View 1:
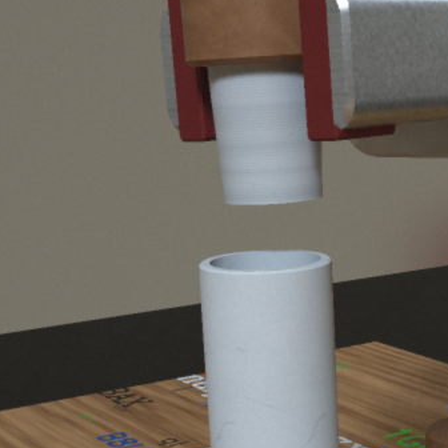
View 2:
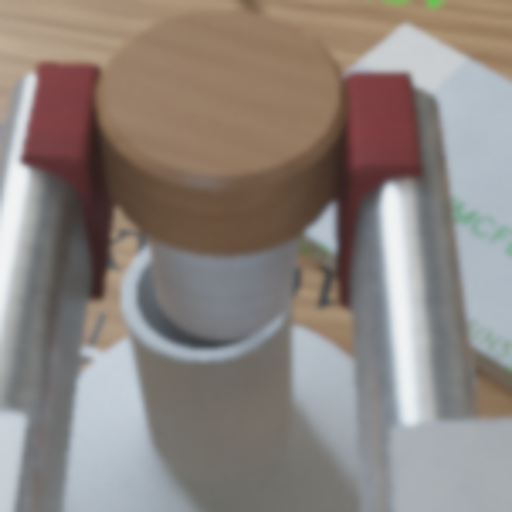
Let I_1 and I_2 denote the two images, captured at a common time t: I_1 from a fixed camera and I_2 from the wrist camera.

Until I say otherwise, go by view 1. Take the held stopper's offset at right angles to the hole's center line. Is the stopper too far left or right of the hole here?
right

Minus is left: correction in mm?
-2.0 mm

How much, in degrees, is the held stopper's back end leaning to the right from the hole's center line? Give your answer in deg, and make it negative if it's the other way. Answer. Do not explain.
-1.3

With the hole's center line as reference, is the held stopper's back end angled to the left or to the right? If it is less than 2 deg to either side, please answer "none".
none

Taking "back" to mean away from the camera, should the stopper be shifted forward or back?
forward

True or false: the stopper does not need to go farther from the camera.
True

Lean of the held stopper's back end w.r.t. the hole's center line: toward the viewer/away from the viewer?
Away

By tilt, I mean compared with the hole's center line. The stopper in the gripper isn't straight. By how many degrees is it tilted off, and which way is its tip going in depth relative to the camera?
1.6°, tip toward the camera

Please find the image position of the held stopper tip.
[273, 199]

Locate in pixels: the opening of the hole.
[265, 260]

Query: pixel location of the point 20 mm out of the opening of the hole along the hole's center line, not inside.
[258, 139]

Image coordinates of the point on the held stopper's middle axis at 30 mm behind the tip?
[260, 17]

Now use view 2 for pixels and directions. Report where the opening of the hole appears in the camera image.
[206, 291]

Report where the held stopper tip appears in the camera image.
[224, 283]

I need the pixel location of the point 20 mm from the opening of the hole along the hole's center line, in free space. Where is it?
[197, 199]

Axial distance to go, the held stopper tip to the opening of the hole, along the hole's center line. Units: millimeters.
9.5 mm

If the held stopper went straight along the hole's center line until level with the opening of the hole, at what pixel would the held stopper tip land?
[227, 324]

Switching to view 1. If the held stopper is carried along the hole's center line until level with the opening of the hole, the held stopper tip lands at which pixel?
[276, 254]

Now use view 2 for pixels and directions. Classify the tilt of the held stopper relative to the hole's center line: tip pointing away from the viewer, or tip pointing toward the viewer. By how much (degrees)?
Away, 0.3 deg
